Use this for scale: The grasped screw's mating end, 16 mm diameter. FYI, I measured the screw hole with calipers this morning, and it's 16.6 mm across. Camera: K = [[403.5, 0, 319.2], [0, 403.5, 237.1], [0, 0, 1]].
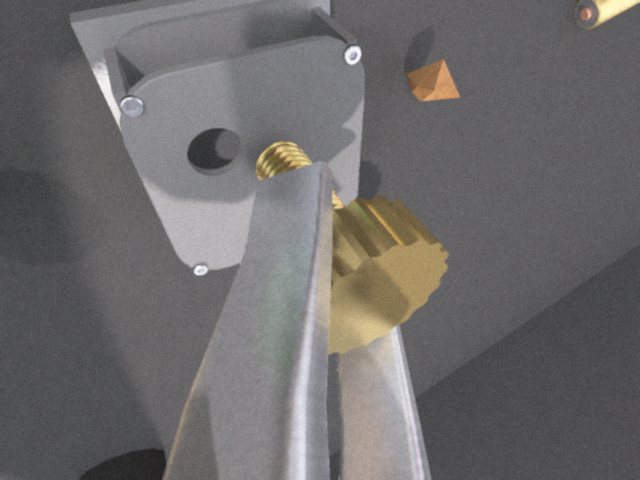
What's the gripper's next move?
Tilt the grasped screw's back end 3° left, pivoting on its tip. Move the grasped screw 0.0153 m left and 0.0104 m closer to the camera. Then guide it straight in.
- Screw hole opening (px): (216, 153)
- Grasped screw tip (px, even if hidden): (278, 162)
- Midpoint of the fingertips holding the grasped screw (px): (332, 223)
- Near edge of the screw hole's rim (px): (203, 131)
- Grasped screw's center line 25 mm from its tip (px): (314, 213)
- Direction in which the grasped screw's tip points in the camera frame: [-0.45, -0.67, 0.59]
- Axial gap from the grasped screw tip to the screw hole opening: 0.0040 m
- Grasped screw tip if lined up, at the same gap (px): (219, 160)
